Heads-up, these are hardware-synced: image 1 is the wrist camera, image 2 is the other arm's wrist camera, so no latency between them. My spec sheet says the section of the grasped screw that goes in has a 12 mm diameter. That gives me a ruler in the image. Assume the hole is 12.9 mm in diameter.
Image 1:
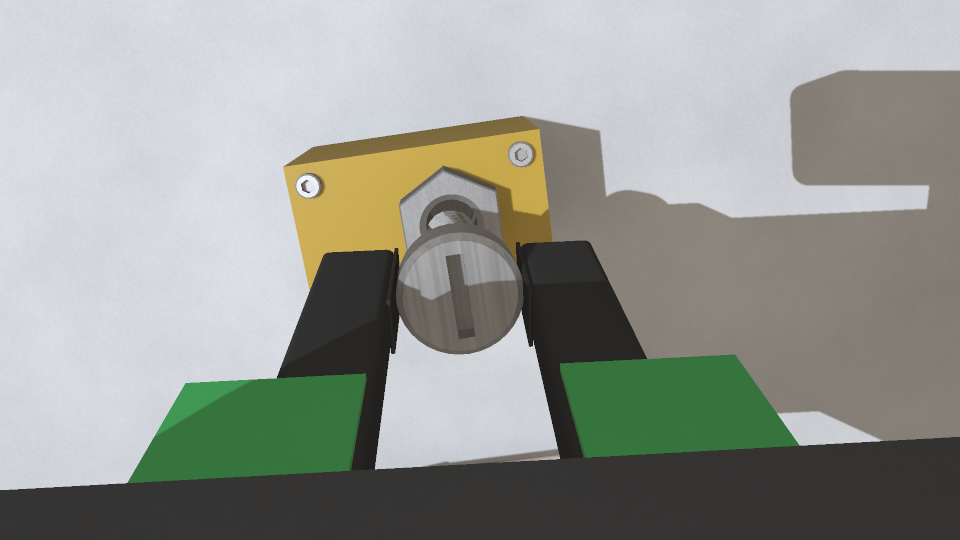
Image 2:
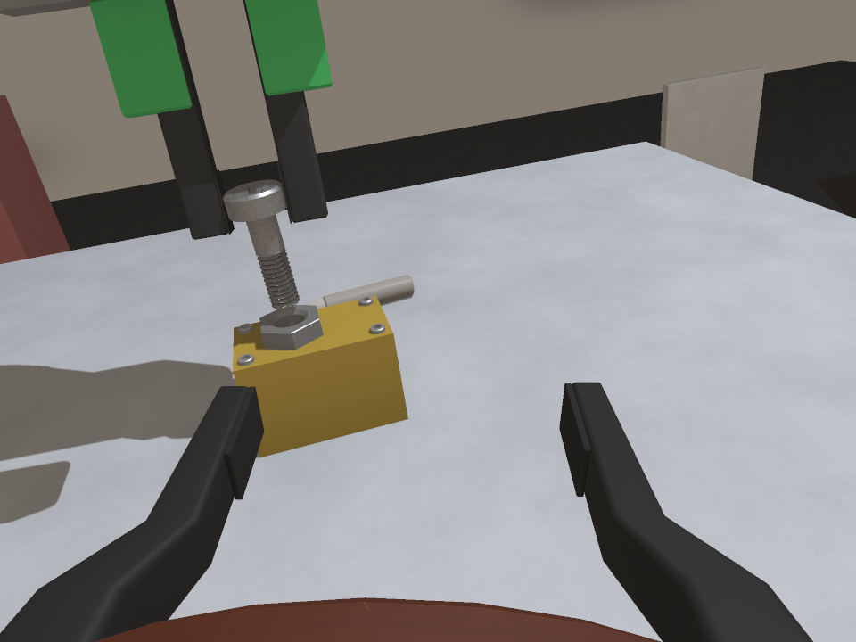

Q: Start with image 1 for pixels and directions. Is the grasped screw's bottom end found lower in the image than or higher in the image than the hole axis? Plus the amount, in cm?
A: lower, 0.03 cm

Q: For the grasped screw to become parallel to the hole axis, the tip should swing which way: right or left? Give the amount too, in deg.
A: right, 1.9 degrees

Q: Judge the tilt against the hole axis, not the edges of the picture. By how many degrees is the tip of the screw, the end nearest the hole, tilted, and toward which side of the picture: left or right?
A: 1.9° to the left
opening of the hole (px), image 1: (452, 226)
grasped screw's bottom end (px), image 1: (450, 233)
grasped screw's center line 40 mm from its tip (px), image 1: (458, 282)
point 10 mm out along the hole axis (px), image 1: (452, 235)
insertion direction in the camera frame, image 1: [-0.04, -0.27, 0.96]
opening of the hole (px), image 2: (288, 318)
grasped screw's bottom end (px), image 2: (286, 303)
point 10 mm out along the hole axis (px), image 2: (283, 296)
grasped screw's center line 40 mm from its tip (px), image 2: (258, 211)
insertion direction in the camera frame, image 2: [0.12, 0.87, 0.47]
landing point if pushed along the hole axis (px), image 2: (289, 317)
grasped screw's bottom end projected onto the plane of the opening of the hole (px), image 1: (450, 227)
